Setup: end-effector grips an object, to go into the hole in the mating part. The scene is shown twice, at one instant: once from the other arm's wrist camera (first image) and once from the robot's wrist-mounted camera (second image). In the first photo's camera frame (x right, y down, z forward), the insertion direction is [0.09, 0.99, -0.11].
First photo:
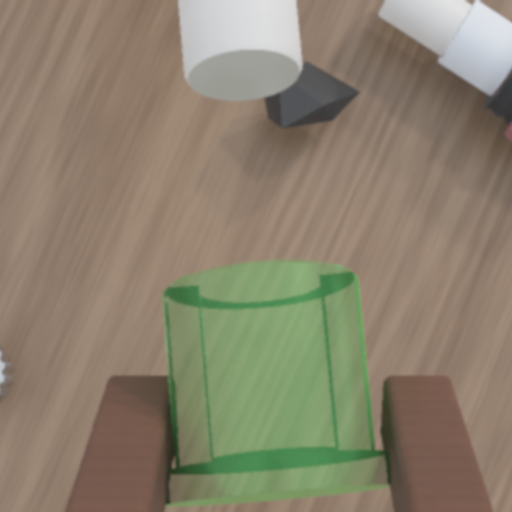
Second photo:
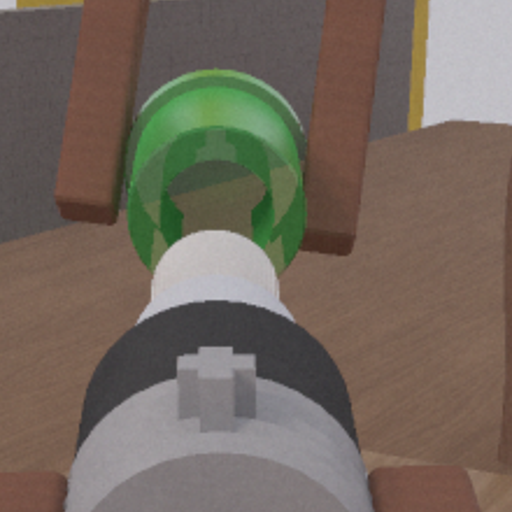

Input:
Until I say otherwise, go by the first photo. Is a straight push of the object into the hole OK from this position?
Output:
Yes. It's lined up and straight, so guide it straight in.
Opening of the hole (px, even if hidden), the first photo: (260, 286)
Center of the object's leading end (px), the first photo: (244, 76)
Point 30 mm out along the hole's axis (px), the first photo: (238, 39)
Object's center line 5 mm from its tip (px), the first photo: (240, 36)
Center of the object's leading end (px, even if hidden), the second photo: (215, 289)
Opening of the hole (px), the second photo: (216, 216)
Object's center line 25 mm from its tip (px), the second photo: (216, 380)
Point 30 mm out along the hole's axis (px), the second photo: (217, 303)
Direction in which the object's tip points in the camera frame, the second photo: [-0.02, -0.49, 0.87]
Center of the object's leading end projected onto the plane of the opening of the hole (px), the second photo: (215, 217)
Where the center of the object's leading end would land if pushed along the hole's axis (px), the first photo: (262, 286)
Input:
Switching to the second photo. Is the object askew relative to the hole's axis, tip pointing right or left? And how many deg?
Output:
0 degrees
